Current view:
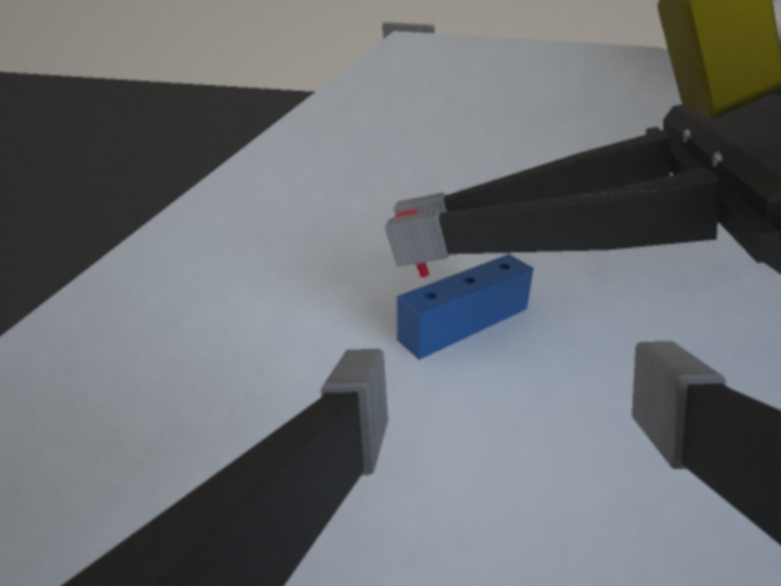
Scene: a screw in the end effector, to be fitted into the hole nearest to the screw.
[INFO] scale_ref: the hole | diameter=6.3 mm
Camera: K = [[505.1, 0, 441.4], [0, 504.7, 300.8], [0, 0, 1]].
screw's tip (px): (424, 275)
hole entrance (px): (430, 295)
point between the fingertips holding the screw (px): (397, 233)

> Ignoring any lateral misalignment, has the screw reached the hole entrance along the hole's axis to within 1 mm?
no
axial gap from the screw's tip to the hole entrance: 11.1 mm
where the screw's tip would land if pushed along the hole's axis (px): (424, 295)
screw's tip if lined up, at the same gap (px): (431, 276)

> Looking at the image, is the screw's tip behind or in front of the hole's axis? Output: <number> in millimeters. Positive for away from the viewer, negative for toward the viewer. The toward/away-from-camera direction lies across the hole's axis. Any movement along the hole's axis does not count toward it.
0.4

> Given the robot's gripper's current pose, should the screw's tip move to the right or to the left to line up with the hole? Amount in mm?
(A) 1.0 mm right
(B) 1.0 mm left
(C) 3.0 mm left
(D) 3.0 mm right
D

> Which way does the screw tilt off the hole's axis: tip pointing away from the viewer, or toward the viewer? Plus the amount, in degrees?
Hard to tell from this view: probably between 10° toward and 27° away. I'd look again from closer, or from another side.
